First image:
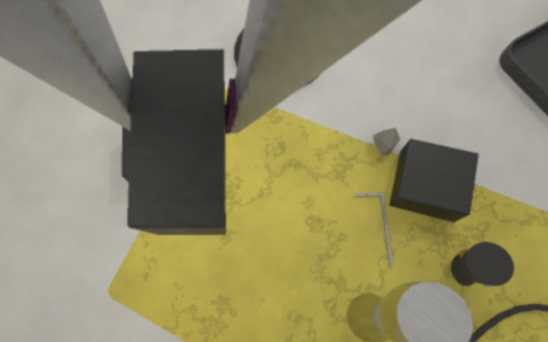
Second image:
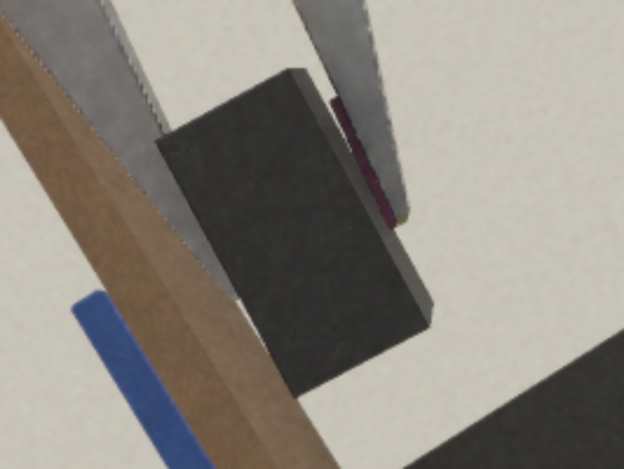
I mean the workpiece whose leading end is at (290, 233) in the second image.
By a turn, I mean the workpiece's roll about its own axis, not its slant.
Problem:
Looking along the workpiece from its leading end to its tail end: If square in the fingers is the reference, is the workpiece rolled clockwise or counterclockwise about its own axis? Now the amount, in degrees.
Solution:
3.4° counterclockwise
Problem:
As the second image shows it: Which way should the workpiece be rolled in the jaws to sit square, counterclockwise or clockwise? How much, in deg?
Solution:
3.4° clockwise
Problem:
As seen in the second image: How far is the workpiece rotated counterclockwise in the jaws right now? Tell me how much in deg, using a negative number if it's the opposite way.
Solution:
3.4
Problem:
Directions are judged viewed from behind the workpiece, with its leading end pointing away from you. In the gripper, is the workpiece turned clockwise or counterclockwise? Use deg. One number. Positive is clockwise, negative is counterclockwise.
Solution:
3.4
